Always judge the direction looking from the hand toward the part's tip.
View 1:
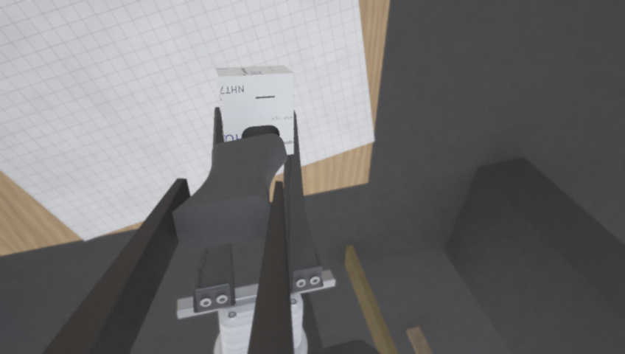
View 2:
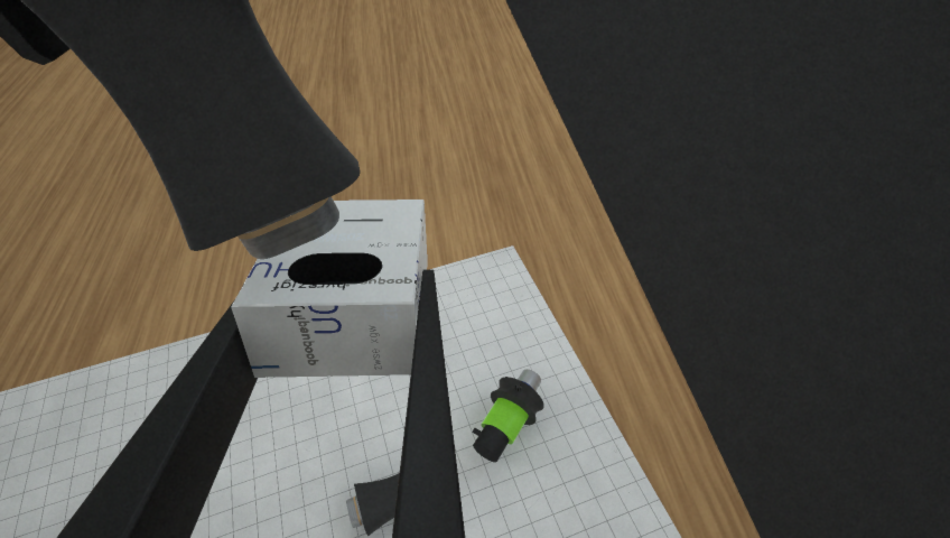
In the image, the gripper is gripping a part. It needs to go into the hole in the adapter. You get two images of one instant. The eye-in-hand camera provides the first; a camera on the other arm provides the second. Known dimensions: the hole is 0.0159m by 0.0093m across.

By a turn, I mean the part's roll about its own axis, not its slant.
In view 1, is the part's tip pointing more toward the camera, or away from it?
away

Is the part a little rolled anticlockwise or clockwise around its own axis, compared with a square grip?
anticlockwise

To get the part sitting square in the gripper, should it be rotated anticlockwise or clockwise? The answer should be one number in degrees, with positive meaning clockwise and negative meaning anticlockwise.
+13
